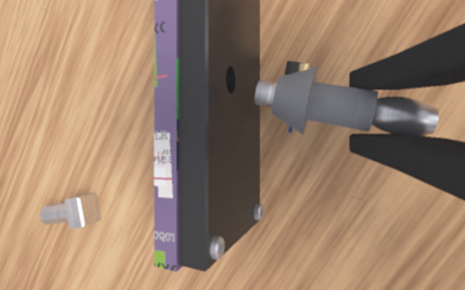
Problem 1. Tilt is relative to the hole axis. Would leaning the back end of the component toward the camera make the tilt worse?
No

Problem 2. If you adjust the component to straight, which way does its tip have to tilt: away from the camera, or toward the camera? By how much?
Away from the camera, 4.2 degrees

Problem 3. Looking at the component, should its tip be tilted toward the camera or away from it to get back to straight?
away

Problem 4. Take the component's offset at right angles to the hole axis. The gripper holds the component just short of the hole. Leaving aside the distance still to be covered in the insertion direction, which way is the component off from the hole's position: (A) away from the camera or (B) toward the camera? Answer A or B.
A

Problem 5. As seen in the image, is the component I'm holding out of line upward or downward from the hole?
downward

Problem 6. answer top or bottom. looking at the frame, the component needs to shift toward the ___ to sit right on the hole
top

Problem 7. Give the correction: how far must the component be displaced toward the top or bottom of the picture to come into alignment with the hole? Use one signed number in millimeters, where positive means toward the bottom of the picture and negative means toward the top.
-4.4 mm

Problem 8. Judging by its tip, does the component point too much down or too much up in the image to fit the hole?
up

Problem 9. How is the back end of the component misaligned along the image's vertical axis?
Tilted down
